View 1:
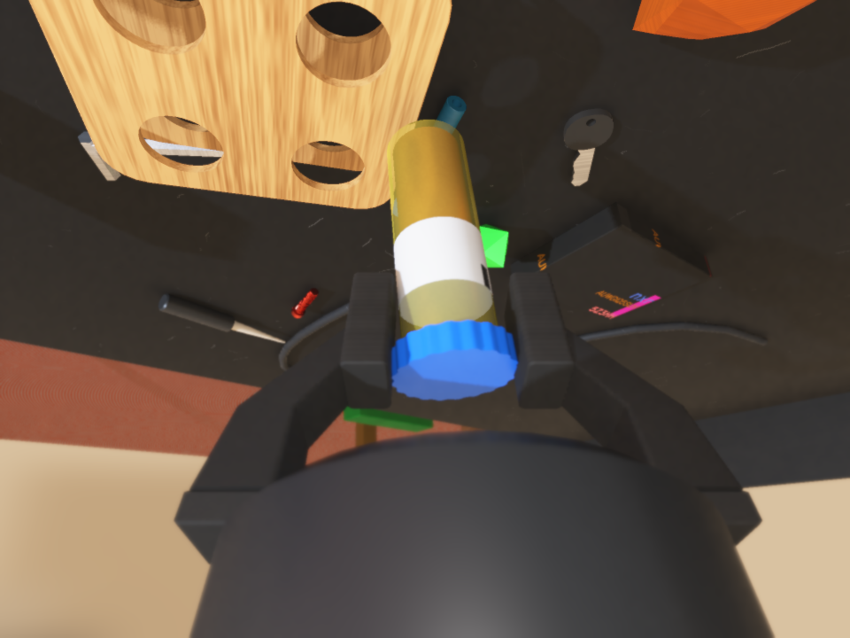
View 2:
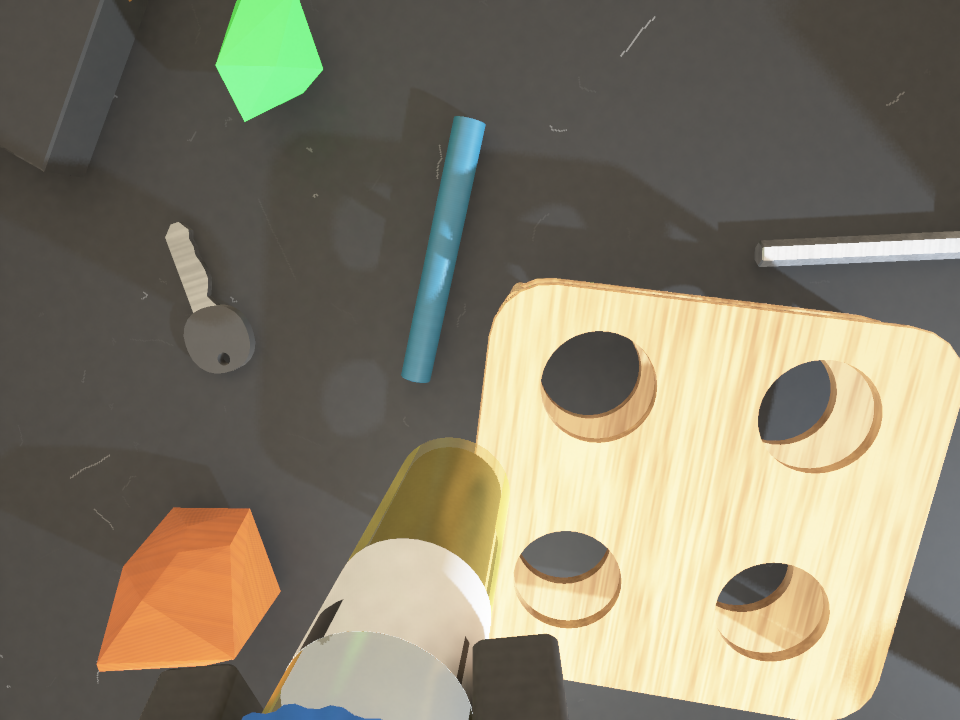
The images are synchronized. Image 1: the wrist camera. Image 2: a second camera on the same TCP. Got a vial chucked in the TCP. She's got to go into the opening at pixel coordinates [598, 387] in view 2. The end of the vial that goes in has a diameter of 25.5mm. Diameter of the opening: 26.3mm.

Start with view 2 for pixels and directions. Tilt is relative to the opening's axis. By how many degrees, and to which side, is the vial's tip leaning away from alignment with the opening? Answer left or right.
2 degrees, right

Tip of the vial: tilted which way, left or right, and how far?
2° to the right

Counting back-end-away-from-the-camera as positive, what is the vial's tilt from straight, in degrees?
5 degrees

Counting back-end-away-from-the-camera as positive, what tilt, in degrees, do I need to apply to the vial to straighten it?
-5 degrees

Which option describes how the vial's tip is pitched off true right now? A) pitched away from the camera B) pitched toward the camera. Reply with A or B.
B

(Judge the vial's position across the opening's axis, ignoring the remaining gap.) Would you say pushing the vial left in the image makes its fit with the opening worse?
Yes

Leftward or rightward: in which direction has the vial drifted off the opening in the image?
Leftward

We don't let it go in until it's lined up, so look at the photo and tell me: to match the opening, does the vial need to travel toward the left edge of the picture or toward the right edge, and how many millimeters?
Toward the right edge, 31.9 mm

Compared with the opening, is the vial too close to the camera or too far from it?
Too far

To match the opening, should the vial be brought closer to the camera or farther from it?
Closer

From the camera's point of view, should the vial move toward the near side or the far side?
Toward the near side.
